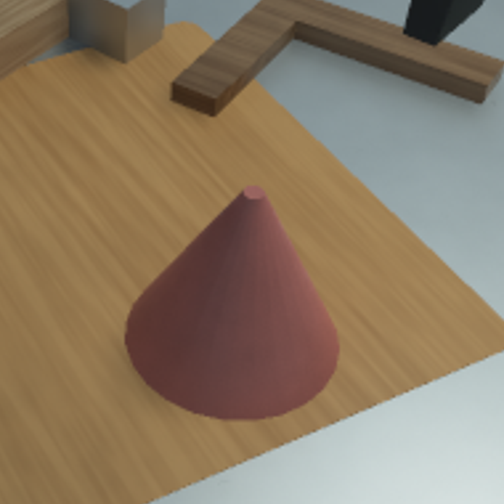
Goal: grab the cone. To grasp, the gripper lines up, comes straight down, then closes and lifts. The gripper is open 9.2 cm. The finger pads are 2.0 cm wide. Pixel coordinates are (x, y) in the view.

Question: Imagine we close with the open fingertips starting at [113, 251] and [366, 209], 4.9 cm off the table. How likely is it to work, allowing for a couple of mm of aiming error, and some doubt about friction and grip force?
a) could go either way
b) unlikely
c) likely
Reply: a
